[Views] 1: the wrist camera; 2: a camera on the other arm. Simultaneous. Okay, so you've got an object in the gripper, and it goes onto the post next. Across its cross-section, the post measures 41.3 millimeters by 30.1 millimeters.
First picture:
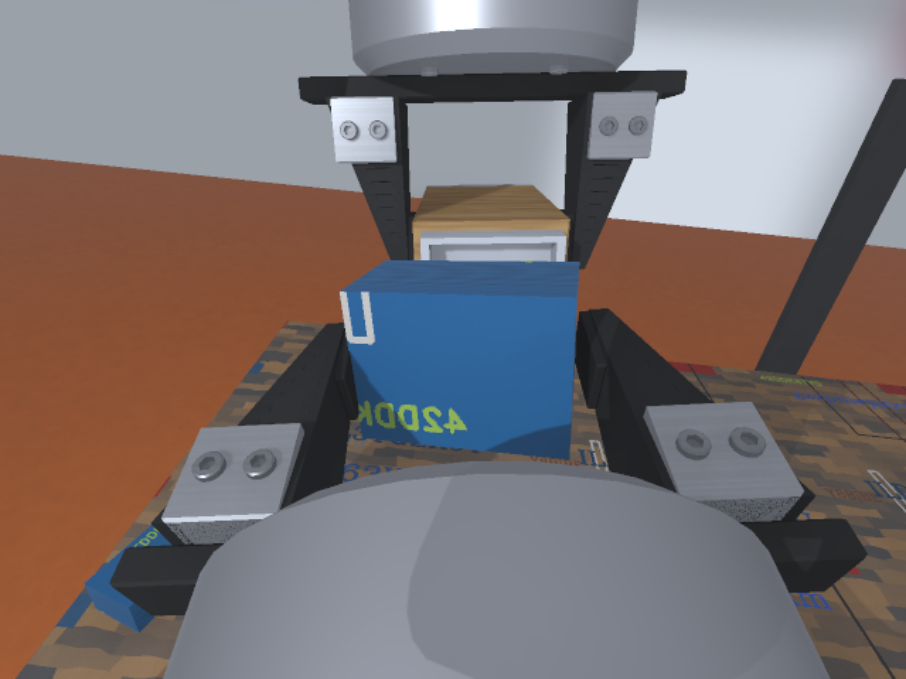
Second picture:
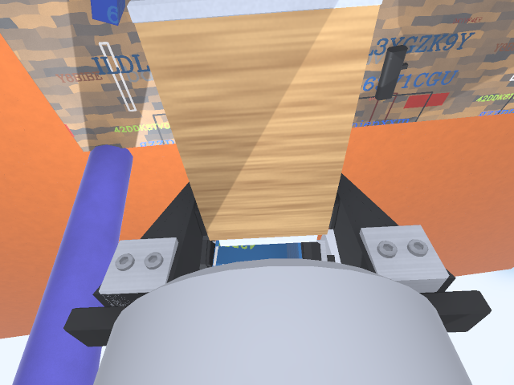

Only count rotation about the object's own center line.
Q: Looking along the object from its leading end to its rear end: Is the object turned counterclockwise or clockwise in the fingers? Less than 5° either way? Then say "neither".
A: neither
